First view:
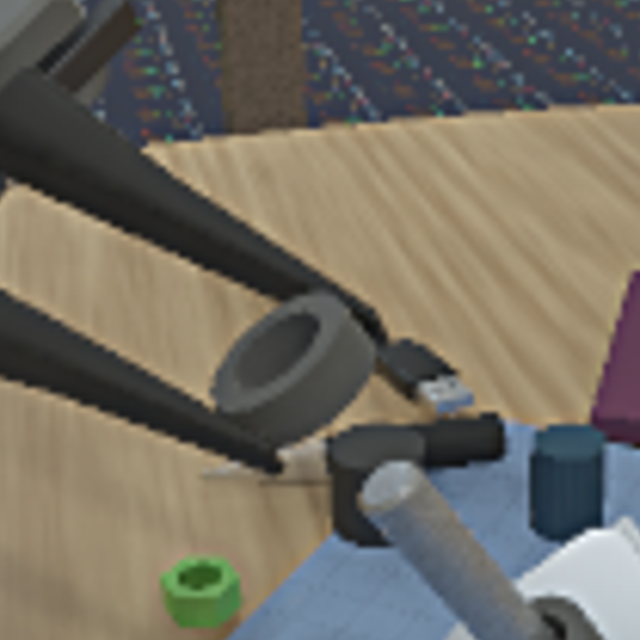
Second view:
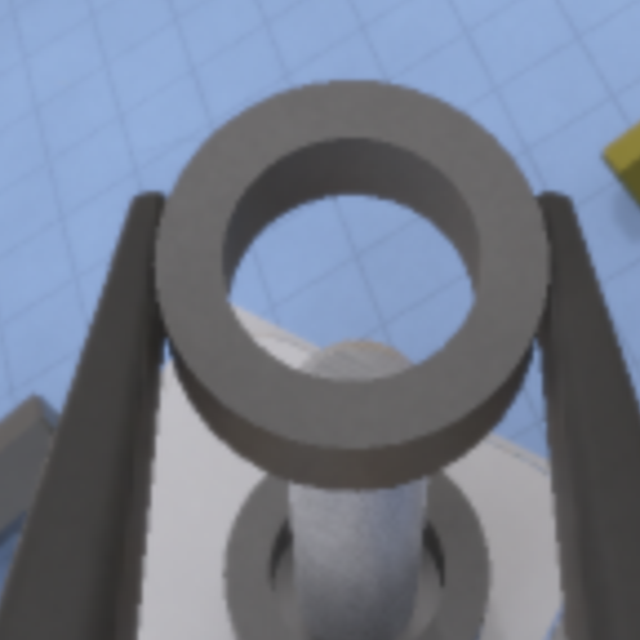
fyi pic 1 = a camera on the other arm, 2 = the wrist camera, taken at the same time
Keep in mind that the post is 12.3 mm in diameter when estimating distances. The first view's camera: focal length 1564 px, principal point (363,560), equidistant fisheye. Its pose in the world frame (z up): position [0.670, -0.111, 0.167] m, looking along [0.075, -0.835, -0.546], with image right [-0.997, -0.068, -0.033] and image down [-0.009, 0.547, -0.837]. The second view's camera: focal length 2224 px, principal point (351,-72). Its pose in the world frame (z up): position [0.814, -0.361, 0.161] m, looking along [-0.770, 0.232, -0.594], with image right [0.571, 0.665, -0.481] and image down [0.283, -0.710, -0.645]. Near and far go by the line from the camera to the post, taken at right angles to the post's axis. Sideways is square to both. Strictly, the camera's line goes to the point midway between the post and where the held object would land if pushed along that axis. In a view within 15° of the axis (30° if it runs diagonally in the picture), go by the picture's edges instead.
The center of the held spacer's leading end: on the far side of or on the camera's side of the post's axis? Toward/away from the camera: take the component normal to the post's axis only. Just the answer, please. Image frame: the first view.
Far side
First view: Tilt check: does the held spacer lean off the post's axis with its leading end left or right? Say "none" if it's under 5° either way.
none
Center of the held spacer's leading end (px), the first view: (310,391)
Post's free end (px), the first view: (385,483)
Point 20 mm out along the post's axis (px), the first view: (320,406)
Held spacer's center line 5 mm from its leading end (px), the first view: (292,371)
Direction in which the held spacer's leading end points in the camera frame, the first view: [0.56, 0.62, 0.56]
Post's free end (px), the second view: (358,407)
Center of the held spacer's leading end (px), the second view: (351,308)
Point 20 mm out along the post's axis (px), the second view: (359,317)
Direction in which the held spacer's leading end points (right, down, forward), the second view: [0.00, 0.51, 0.86]
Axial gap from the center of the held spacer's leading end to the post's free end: 23 mm
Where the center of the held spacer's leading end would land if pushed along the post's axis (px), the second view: (351,413)
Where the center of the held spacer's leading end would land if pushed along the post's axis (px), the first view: (385,480)
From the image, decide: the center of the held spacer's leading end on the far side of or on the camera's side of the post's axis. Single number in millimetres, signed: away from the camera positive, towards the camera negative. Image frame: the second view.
-1
